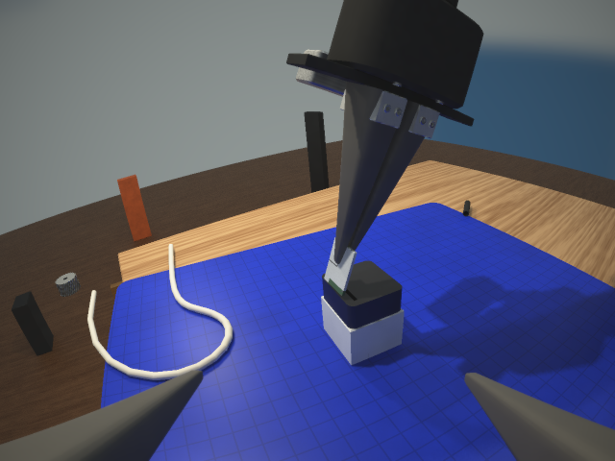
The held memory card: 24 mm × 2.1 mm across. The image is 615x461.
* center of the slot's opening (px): [347, 291]

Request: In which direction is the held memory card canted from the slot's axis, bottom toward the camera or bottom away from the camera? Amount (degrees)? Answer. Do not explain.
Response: toward, 7°

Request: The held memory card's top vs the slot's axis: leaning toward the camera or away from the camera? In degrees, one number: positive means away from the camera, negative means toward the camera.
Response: 7
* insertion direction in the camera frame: [0.09, 0.91, 0.41]
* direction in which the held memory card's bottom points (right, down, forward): [-0.21, 0.93, 0.31]

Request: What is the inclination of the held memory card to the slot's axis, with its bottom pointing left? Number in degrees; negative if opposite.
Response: 17

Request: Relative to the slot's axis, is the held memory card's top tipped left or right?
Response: right
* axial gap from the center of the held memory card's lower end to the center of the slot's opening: 3.6 mm

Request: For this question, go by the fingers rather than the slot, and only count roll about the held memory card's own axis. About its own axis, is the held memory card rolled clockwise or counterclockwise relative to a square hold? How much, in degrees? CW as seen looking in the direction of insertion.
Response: 0°
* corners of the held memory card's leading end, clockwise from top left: [324, 278], [326, 278], [344, 296], [341, 296]

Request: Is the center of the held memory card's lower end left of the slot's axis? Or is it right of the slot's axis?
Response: left

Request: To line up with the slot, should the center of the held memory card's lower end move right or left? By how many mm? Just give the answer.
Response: right, 9.0 mm

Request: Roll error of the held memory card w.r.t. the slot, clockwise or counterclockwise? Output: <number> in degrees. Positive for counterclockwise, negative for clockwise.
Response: 5
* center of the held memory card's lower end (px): [333, 287]
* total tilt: 18°
